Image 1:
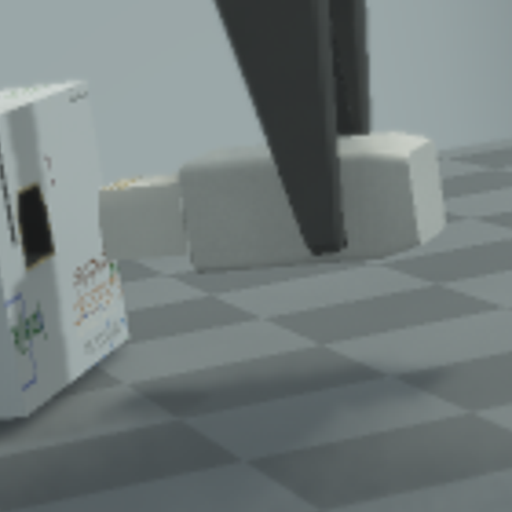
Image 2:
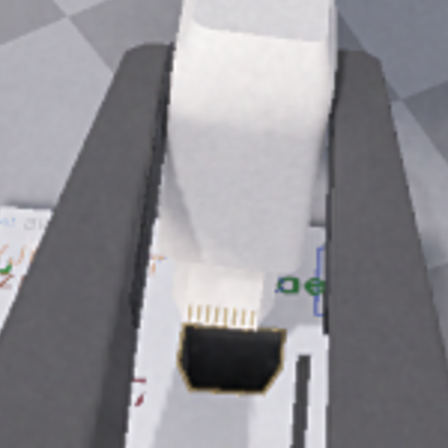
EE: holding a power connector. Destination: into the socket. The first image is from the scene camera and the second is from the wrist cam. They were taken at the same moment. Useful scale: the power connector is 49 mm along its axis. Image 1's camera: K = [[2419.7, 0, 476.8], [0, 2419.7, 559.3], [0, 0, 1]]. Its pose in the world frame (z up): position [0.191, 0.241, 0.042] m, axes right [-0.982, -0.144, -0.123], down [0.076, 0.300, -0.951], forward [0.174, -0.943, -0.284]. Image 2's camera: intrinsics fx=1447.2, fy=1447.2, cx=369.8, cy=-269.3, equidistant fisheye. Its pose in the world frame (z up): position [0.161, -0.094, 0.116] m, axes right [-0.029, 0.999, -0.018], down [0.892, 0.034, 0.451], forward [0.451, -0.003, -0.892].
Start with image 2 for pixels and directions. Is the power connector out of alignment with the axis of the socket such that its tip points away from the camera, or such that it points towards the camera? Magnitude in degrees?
Away, 1 degree
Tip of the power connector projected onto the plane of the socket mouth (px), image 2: [226, 356]
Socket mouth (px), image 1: [34, 224]

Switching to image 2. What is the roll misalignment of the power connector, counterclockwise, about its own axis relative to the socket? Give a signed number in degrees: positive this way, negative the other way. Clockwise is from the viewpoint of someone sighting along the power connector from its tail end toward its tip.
1
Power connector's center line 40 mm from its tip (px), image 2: [254, 63]
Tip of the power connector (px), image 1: [115, 218]
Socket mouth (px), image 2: [230, 359]
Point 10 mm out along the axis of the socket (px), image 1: [97, 218]

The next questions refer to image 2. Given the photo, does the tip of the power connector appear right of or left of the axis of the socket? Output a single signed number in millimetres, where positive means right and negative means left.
-0.5
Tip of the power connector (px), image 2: [222, 295]
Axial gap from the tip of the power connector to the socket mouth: 12.7 mm
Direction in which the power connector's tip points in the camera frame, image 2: [-0.15, 0.88, 0.45]

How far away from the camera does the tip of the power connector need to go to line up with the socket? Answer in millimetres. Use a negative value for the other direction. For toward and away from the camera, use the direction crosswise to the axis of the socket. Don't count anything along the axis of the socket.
-0.6
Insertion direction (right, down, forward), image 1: [-0.98, 0.08, 0.17]
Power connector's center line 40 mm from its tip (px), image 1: [365, 196]
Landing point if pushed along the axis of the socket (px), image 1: [35, 227]

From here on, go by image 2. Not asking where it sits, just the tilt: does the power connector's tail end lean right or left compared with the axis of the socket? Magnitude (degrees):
Right, 7 degrees

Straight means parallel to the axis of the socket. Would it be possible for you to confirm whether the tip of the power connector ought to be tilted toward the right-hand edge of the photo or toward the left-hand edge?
It ought to be tilted toward the right-hand edge.

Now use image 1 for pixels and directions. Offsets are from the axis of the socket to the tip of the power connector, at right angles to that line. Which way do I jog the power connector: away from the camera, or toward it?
toward
